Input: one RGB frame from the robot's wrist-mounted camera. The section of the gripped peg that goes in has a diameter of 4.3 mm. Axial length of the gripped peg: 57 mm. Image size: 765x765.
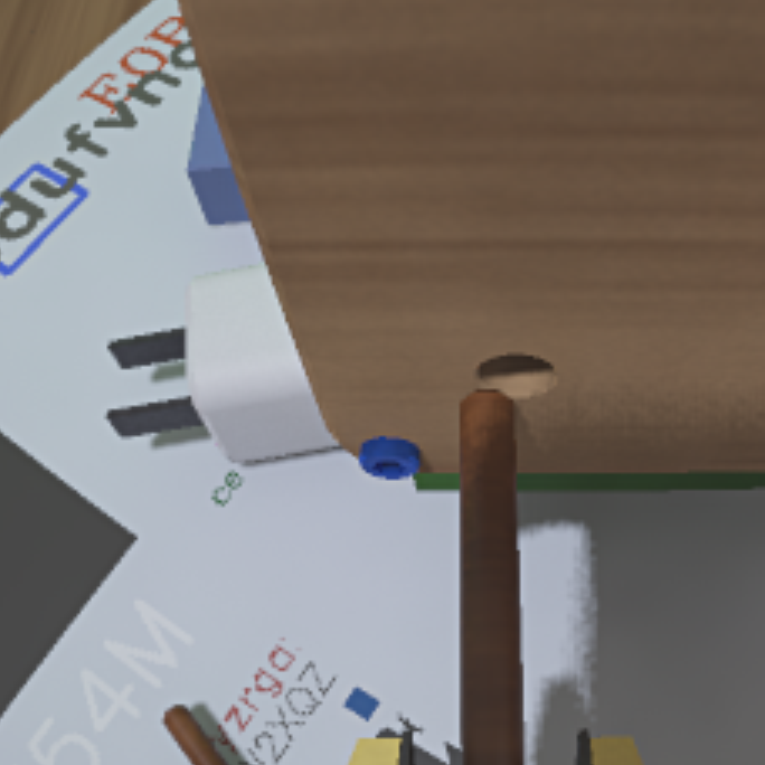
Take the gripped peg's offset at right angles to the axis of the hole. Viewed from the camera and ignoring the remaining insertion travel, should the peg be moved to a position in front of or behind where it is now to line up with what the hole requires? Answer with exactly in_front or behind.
in_front

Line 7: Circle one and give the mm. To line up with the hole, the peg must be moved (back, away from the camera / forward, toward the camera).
Forward, toward the camera, 2.9 mm

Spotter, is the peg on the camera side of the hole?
No

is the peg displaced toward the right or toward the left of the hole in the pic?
toward the left

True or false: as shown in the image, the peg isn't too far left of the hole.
False

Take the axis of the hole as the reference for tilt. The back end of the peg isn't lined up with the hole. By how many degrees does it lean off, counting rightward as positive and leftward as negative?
+2°
